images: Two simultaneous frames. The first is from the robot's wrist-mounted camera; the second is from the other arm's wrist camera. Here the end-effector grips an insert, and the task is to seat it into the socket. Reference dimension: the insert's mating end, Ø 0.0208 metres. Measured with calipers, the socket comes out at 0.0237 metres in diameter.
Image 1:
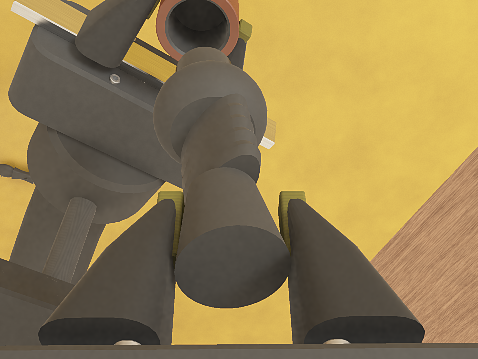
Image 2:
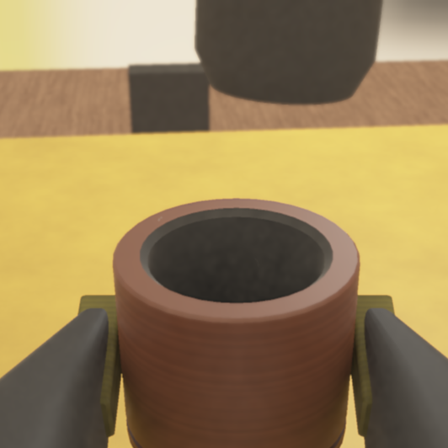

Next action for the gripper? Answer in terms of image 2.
Tilt the insert's tail end 3 deg left and 6 deg closer to the camera, pivoting on its tip. Move the insert 5 mm left and 2 mm farther from the camera. Then push it straight in.
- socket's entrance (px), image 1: (197,29)
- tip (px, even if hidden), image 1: (203,69)
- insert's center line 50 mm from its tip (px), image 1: (214,143)
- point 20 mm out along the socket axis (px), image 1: (194,52)
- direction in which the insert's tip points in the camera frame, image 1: [-0.11, -0.59, 0.80]
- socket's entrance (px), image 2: (236,251)
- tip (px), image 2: (282,87)
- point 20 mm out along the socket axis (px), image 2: (236,107)
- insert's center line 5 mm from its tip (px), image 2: (285,43)
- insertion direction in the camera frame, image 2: [0.00, 0.84, 0.54]
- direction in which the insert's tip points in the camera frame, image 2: [-0.05, 0.89, 0.45]
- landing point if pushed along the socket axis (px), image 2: (277,260)
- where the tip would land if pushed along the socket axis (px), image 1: (205,41)
